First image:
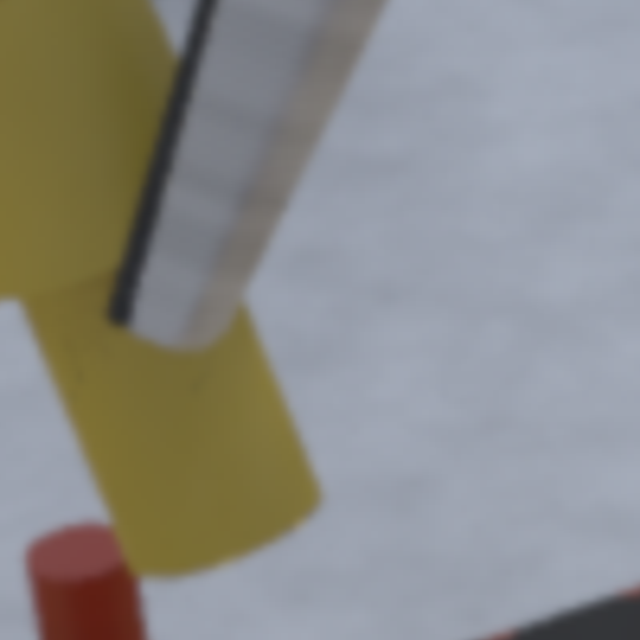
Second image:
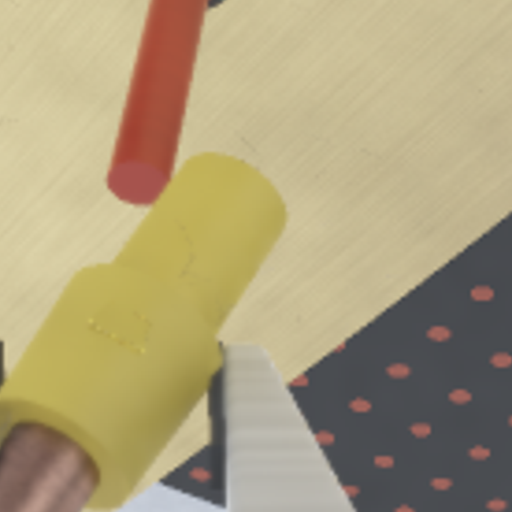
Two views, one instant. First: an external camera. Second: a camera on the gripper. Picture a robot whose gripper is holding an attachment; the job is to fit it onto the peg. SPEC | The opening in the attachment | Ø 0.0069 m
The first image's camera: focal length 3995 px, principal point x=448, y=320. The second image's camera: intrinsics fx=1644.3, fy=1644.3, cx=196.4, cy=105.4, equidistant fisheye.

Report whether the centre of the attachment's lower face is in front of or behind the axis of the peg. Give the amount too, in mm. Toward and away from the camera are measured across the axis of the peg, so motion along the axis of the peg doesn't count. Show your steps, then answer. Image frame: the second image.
The second image: leading end at x=233, y=197, peg at x=137, y=184
The first image: leading end at x=228, y=535, peg at x=79, y=550
Let g be the gap along the axis, d the offset away from the second image's camera, and s the offset to the right in the second image
s ≈ 9.7 mm
In the second image it looks -0.8 mm out along the axis: 0.75 g + 0.67 d - 0.03 s = -0.8
In the first image it looks -0.6 mm out along the axis: 0.87 g - 0.28 d - 0.4 s = -0.6
Solving: g = 2.6 mm, d = -3.7 mm
Answer: In front, 3.7 mm
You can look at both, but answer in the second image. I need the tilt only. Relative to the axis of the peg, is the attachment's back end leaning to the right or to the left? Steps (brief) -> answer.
Leading end at x=233, y=197
30 mm back along its center line: x=81, y=418
If it were straight, that would be at x=191, y=449
The difference has a component of 113.7 px to the left
At about 11.42 px/mm, that's 113.7 / 11.42 = 10.0 mm
Its back end leans asin(10.0 / 30) = 19° that way, so its leading end points to the right
Answer: Left
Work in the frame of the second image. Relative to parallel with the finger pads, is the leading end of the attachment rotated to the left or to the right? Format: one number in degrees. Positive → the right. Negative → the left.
27
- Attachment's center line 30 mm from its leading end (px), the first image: x=31, y=56
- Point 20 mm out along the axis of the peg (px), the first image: x=29, y=247
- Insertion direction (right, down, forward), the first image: [0.10, 0.89, 0.45]
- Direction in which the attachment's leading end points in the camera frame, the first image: [0.36, 0.91, 0.23]
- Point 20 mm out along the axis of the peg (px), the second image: x=103, y=339
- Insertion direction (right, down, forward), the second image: [0.14, -0.69, 0.71]
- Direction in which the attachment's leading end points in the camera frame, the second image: [0.46, -0.62, 0.64]
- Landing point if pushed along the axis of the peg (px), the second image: x=236, y=178
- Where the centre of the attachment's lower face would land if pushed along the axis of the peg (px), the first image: x=234, y=573
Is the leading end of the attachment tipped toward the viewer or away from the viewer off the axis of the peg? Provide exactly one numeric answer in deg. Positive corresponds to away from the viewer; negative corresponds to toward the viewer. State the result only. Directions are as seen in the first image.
-14
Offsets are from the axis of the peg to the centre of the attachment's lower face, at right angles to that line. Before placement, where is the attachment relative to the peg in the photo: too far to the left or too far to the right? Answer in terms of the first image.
It's too far to the right.
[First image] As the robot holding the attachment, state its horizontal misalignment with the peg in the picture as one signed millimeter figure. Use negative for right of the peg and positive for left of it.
-8.7 mm
